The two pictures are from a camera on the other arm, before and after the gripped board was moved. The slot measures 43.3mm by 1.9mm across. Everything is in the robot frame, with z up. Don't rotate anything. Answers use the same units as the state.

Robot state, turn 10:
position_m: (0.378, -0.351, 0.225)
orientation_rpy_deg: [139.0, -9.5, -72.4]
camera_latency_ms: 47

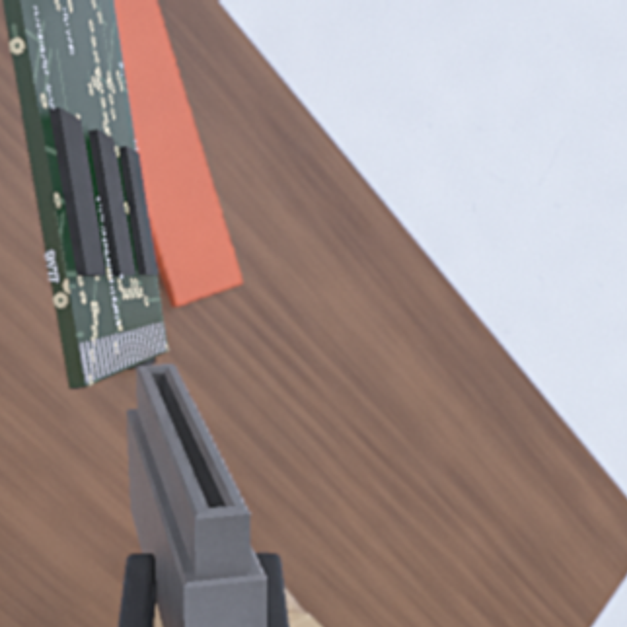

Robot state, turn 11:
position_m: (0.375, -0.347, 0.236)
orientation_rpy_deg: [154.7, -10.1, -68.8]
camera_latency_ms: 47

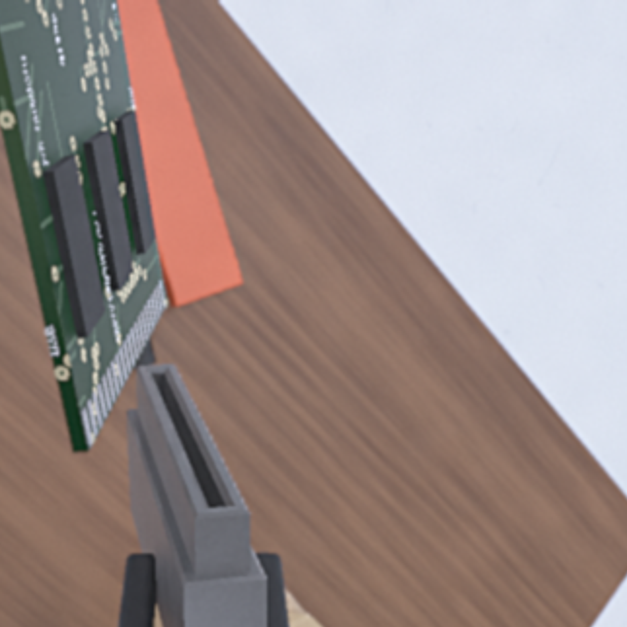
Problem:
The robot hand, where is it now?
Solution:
(0.375, -0.347, 0.236)

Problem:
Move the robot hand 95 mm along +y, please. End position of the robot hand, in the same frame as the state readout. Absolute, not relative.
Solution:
(0.375, -0.252, 0.236)

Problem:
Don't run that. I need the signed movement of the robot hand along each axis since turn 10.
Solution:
(-0.003, 0.004, 0.011)
